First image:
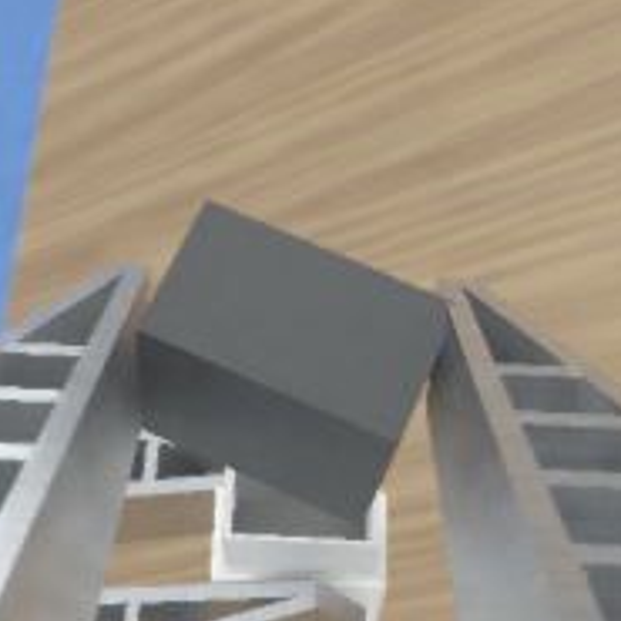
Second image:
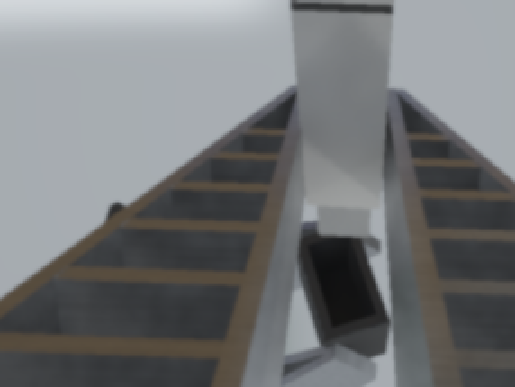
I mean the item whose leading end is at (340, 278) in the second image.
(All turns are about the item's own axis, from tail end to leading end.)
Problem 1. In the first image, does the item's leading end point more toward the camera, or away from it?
Away
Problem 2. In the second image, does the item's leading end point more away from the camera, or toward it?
Toward
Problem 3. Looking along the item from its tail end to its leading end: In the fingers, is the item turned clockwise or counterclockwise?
Clockwise
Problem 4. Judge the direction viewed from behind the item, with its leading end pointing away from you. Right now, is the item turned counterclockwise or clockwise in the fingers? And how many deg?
21° clockwise
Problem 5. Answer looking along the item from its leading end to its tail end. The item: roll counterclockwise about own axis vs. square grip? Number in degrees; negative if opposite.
21
